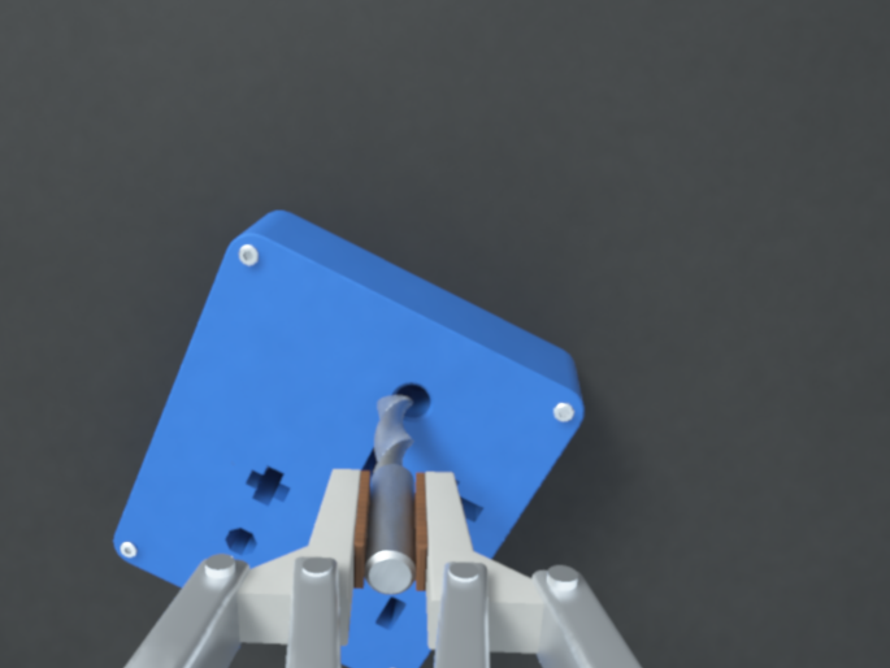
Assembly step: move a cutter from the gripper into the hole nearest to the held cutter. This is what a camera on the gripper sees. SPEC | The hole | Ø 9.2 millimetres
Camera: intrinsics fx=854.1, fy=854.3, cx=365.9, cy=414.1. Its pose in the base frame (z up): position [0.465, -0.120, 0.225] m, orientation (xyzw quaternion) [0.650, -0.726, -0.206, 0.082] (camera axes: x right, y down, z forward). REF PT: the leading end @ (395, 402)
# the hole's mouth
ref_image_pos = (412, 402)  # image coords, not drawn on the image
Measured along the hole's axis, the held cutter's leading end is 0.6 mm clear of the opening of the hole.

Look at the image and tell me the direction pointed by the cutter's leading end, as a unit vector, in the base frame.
[0.01, 0.11, -0.99]
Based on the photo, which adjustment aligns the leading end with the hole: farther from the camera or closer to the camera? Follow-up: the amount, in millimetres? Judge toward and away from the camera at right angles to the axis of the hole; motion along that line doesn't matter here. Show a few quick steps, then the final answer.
Leading end at (395, 402), hole at (412, 402)
Gap along the axis ≈ 0.6 mm
Pushed straight in, it lands at (395, 401)
Its miss has a component of 3.7 px farther from the camera
Scale that way ≈ 3.64 px/mm
Offset = 3.7 / 3.64 = 1.0 mm
So: 1.0 mm closer
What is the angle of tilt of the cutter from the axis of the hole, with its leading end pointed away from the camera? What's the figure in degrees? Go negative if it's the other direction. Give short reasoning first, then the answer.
If it were straight, the cutter would be seen about 24° from end-on
It's seen about 23° from end-on
Its tail end leans 24 - 23 = 1° closer to the camera, so its leading end points farther from the camera
So: 1
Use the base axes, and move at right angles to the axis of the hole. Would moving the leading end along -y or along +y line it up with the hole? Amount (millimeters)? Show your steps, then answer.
Move right ≈ 4.1 mm, along [-0.36, -0.93, 0.00]
Move farther from the camera ≈ -1.0 mm, along [-0.93, 0.36, 0.00]
y: 4.1 × -0.93 + -1.0 × 0.36 = -4.2 mm
So: 4.2 mm -y
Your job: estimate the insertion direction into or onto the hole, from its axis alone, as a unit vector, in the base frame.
[0.00, 0.00, -1.00]
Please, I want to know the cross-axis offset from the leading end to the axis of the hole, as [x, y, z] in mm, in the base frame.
[-0.5, -4.2, 0.0]
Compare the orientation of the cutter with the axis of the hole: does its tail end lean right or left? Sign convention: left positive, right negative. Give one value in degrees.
-6
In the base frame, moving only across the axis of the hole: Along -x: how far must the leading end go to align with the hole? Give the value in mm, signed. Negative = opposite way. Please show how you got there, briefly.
Move right ≈ 4.1 mm, along [-0.36, -0.93, 0.00]
Move farther from the camera ≈ -1.0 mm, along [-0.93, 0.36, 0.00]
x: 4.1 × -0.36 + -1.0 × -0.93 = -0.5 mm
So: 0.5
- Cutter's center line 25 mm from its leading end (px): (393, 446)
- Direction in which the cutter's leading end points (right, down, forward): [0.04, -0.41, 0.91]
